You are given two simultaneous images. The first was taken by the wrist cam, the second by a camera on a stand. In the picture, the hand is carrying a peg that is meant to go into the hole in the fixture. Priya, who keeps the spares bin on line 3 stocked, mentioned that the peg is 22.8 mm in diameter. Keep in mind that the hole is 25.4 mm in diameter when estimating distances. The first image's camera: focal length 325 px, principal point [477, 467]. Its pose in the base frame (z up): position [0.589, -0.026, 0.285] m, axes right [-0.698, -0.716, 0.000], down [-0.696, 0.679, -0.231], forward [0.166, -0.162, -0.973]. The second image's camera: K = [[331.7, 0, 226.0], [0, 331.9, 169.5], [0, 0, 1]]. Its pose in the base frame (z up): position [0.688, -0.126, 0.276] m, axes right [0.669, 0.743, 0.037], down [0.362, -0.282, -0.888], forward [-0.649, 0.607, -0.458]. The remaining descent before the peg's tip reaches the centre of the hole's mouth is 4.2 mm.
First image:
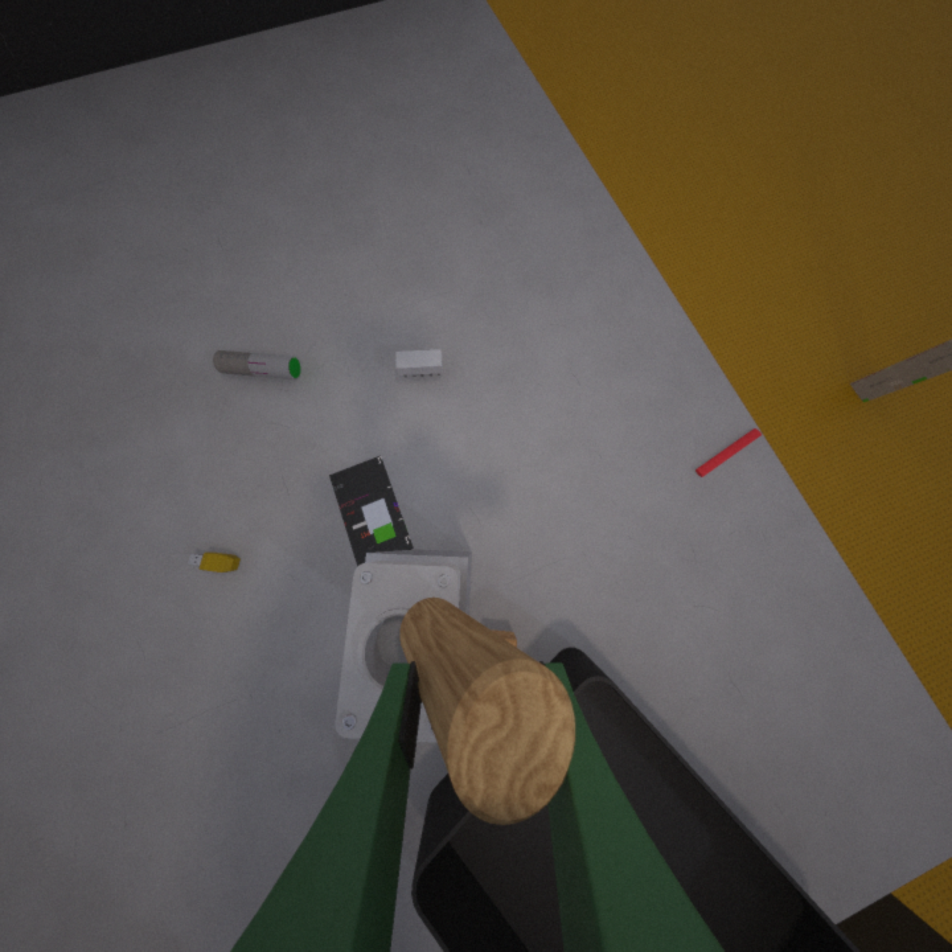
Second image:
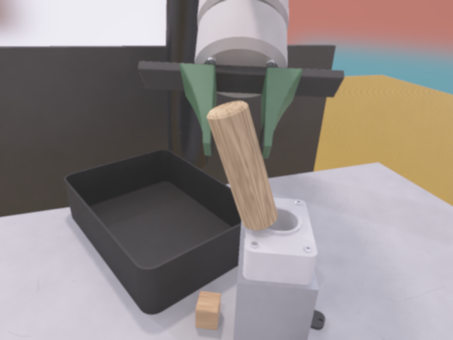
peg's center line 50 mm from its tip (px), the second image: [239, 149]
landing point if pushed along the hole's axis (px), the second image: [260, 225]
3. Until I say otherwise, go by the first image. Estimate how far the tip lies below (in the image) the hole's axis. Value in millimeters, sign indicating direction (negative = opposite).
-9
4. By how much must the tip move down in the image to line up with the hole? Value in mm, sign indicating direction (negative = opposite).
9
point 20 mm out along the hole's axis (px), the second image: [282, 192]
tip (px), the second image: [260, 220]
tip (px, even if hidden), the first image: [430, 629]
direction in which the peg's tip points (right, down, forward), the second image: [0.29, 0.86, 0.43]
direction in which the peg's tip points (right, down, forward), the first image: [-0.32, 0.22, 0.92]
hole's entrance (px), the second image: [278, 218]
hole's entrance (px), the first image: [397, 652]
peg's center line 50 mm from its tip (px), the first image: [471, 681]
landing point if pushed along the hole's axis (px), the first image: [432, 626]
